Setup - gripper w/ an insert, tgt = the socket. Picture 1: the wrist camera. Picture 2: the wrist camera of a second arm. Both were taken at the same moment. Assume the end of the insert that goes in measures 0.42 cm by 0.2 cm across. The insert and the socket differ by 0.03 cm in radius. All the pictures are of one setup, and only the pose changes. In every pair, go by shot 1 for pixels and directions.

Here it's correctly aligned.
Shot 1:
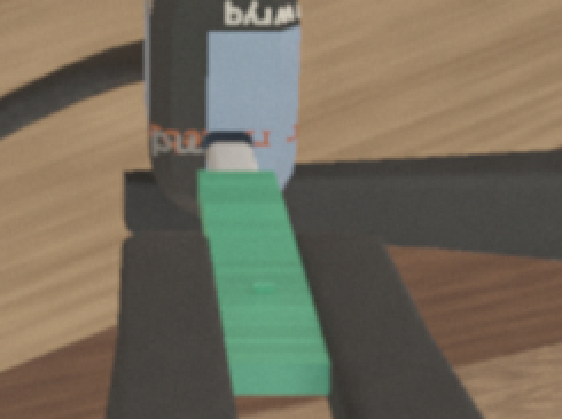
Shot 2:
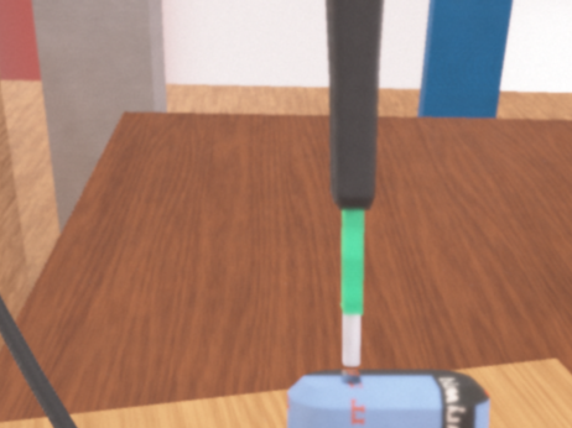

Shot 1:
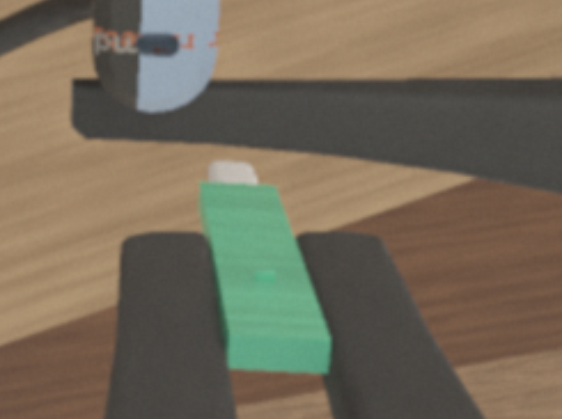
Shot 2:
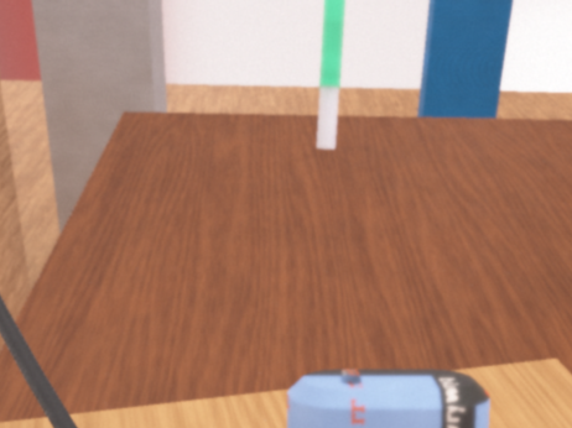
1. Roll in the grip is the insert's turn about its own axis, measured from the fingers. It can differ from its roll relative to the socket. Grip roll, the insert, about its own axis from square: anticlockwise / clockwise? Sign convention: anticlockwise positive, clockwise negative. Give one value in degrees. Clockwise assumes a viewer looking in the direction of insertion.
-3
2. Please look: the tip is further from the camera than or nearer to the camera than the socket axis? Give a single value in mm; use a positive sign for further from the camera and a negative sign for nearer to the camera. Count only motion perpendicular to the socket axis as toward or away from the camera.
4.7
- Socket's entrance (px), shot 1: (158, 44)
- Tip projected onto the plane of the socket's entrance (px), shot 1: (208, 78)
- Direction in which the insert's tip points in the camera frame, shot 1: [0.01, -0.18, 0.98]

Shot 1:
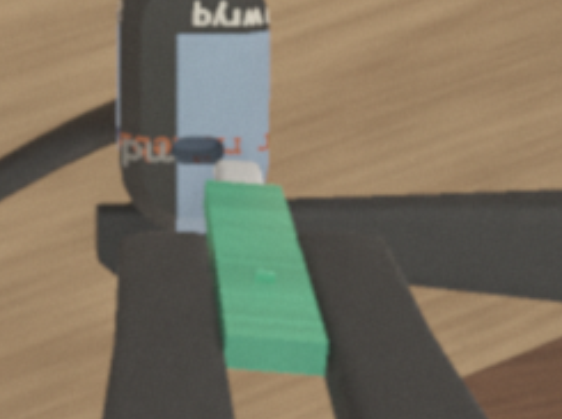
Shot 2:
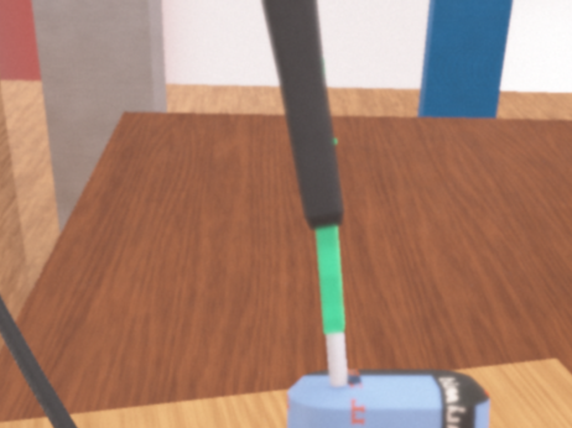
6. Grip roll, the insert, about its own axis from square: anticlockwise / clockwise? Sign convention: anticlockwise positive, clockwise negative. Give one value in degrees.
-4
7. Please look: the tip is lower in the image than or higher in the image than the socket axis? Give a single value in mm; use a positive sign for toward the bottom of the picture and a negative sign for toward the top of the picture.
1.7
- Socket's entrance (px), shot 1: (198, 150)
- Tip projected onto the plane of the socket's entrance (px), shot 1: (236, 169)
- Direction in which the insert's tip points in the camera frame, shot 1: [0.04, -0.18, 0.98]

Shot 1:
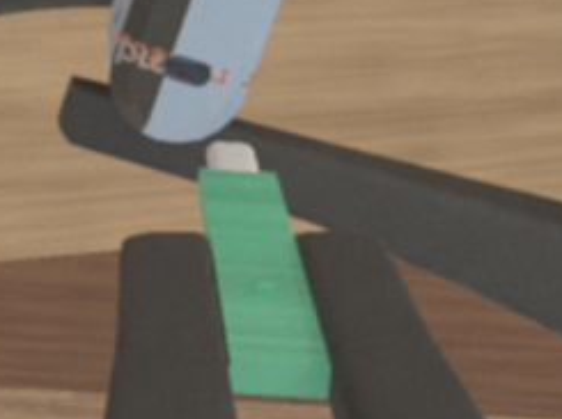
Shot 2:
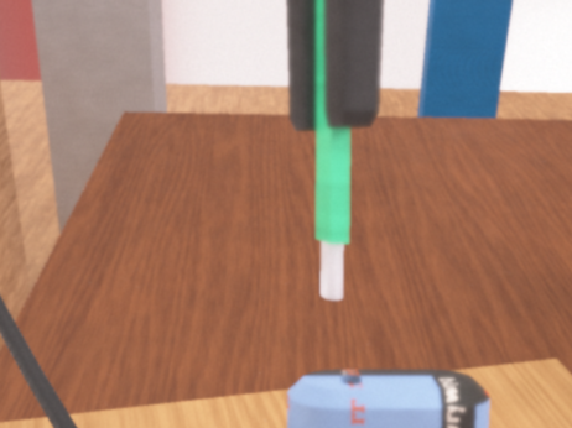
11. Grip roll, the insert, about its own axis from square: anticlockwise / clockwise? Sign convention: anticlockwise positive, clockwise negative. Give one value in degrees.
-4
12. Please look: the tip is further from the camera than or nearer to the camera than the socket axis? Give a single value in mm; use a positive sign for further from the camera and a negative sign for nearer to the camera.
4.4
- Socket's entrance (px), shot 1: (187, 71)
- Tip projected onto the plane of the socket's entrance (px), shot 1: (220, 109)
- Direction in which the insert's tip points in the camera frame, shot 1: [0.01, -0.27, 0.96]

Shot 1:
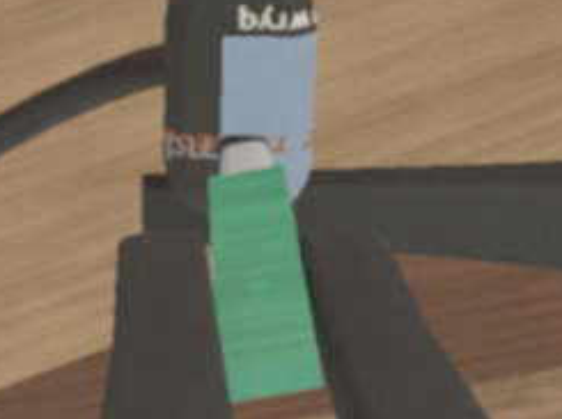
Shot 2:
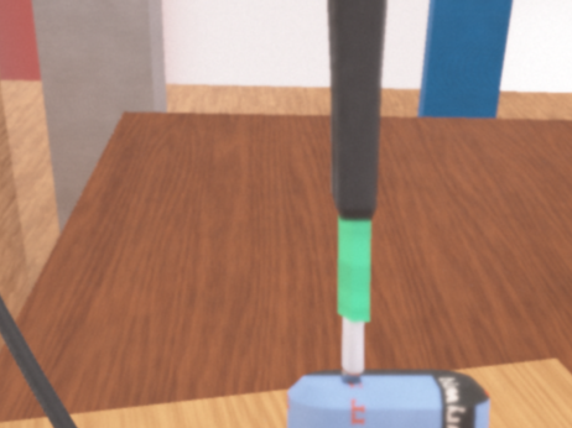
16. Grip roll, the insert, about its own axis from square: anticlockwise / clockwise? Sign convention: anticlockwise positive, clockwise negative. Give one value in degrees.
12
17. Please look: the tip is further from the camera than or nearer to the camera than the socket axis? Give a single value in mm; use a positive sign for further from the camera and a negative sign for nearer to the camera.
-0.2
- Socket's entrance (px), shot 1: (241, 149)
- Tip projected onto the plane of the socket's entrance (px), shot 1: (244, 147)
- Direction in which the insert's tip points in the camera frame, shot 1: [0.06, -0.27, 0.96]

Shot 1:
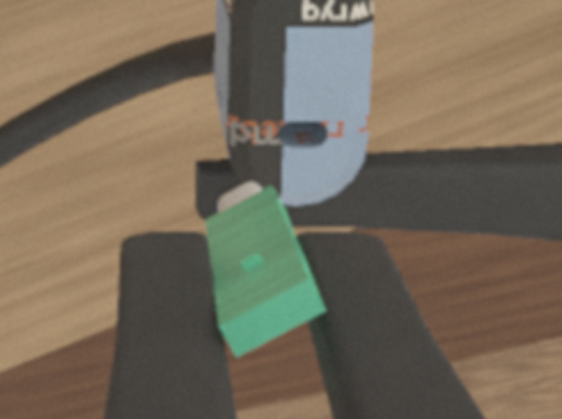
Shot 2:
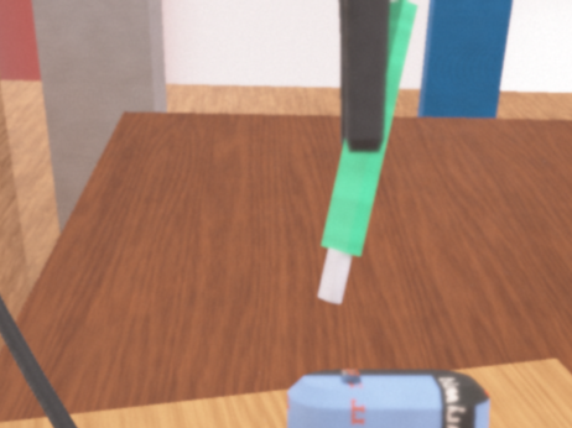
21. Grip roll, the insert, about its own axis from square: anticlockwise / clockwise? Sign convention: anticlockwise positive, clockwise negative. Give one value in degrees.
29
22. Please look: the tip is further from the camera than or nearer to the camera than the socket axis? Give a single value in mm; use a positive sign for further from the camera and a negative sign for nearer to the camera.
0.6
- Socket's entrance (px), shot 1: (303, 134)
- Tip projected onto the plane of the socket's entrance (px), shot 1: (232, 159)
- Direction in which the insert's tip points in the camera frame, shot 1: [0.05, -0.06, 1.00]
